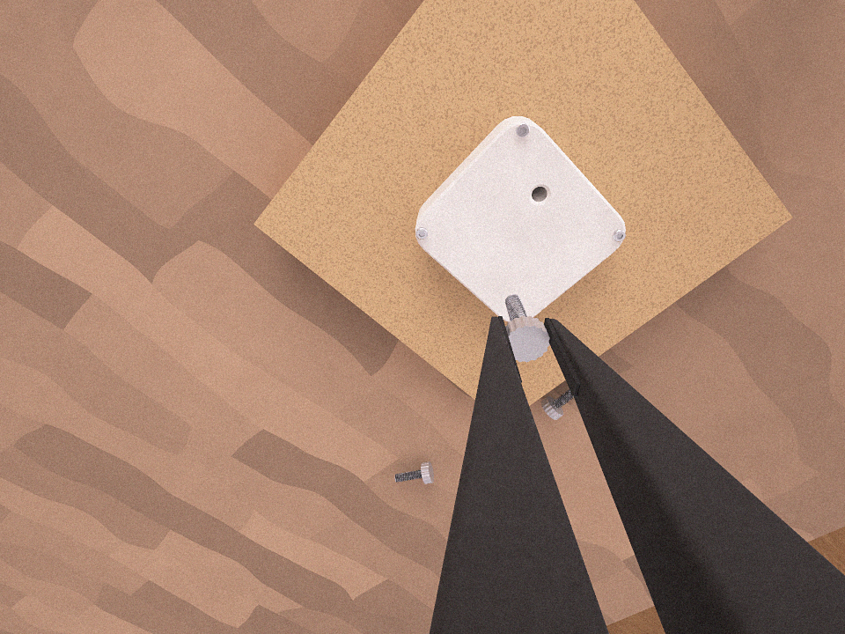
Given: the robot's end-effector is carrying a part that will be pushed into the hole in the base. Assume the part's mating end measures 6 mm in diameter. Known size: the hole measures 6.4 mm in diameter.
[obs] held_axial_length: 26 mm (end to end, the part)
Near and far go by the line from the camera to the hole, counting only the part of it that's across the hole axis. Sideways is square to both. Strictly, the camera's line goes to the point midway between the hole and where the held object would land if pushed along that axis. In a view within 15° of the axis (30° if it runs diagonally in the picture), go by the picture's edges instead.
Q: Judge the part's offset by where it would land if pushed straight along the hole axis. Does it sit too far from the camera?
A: Yes.
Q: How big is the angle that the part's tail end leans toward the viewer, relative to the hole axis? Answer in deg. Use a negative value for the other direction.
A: -5
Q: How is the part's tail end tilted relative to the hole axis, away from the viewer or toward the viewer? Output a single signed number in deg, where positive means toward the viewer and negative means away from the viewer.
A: -5
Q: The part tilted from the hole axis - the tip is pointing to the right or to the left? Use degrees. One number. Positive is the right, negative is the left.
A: -1
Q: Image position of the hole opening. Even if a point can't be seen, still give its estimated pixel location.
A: (539, 195)
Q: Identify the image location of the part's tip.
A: (513, 300)
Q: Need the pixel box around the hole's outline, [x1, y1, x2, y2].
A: [532, 187, 547, 202]
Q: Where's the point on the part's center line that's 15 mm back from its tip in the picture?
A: (520, 324)
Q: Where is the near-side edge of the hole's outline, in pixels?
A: (537, 188)
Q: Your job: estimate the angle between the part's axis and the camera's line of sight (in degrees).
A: 33
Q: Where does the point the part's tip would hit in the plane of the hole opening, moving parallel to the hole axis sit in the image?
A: (501, 255)
